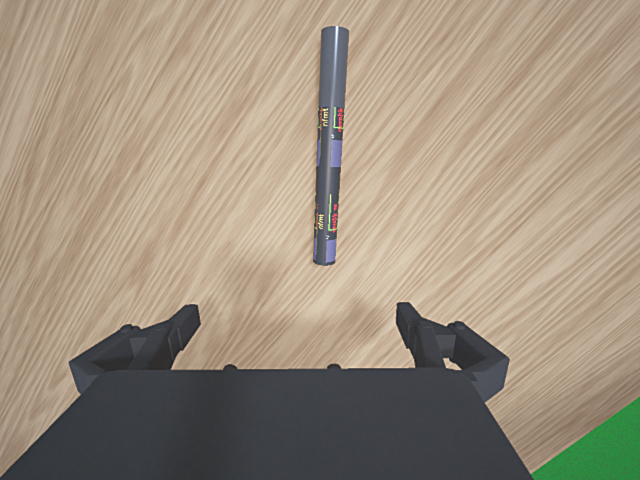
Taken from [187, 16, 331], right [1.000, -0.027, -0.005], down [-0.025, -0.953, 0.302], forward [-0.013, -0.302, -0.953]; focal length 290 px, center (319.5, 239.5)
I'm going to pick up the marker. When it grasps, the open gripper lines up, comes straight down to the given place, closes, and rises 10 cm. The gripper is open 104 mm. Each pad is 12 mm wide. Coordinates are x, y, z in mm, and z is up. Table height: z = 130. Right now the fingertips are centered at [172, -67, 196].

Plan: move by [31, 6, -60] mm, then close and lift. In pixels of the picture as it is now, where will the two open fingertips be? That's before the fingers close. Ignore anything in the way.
[274, 261] and [419, 259]

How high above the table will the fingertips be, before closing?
6 mm

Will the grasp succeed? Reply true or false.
true
